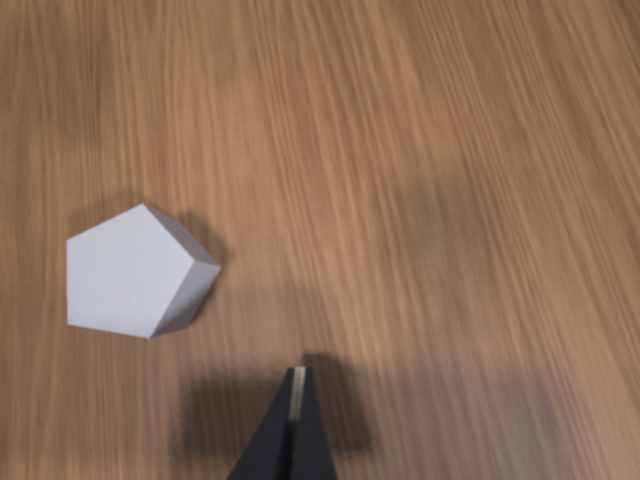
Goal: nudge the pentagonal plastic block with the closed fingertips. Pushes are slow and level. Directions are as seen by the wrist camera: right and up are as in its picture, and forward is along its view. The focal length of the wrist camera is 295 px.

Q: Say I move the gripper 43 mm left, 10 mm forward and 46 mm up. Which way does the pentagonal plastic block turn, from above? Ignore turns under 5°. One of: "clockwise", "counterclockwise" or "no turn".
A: counterclockwise

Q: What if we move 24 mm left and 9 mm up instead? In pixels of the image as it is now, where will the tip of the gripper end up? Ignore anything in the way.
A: (232, 356)

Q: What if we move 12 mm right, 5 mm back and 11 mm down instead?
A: (338, 423)

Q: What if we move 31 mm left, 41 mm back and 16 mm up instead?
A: (137, 402)

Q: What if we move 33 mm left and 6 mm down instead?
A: (203, 399)

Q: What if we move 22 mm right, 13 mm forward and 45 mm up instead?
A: (359, 250)
